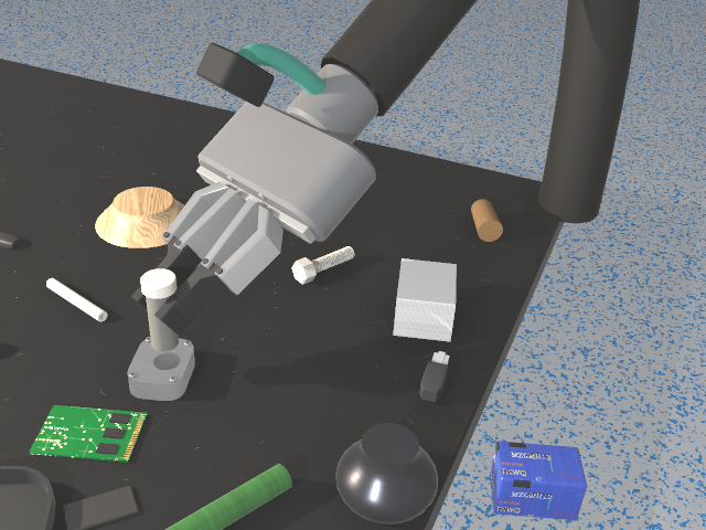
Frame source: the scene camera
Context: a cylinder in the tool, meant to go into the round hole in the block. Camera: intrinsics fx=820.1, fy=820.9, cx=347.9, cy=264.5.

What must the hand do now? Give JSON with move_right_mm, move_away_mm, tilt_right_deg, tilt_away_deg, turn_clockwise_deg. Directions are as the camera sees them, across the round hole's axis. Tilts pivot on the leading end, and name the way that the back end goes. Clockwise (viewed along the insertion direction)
{"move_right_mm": 0.0, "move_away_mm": 0.0, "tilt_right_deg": 0, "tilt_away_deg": 0, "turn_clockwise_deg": 0}
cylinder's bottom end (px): (165,342)
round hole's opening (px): (166,361)
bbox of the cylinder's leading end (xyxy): [151, 334, 178, 351]
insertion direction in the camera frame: [-0.04, 0.83, 0.56]
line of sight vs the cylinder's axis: 51.4°
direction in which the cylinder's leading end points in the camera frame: [-0.04, 0.83, 0.55]
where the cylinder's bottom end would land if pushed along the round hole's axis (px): (166,361)
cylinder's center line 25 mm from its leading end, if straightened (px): (162,314)
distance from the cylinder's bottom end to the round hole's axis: 0.0 mm
